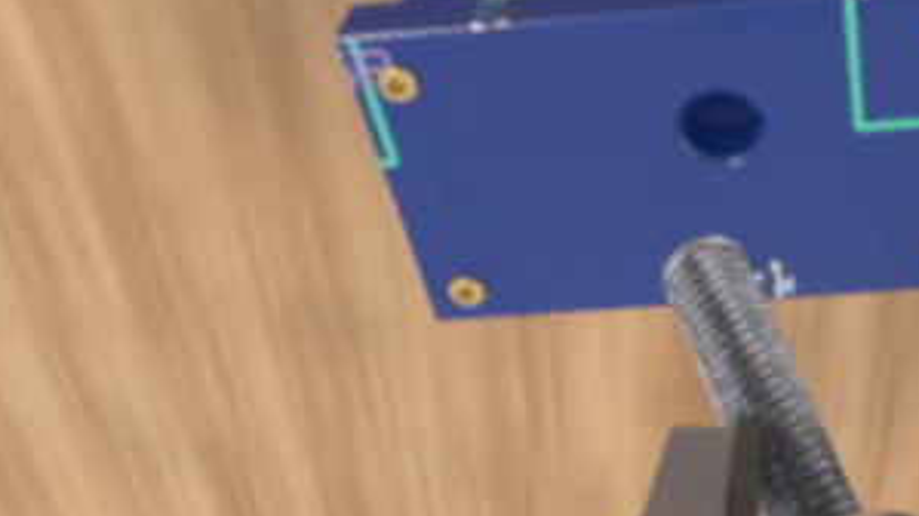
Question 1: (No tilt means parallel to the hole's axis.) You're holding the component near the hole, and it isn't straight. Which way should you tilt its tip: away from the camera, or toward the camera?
away

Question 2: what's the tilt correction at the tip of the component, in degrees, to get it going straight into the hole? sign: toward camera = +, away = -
-8.4°

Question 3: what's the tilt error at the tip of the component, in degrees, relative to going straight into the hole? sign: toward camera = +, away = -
+8.4°

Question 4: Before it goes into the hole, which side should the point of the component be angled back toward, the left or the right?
It should be angled back toward the right.

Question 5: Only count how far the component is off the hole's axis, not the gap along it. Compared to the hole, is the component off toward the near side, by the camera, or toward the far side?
Toward the near side, 3 mm.
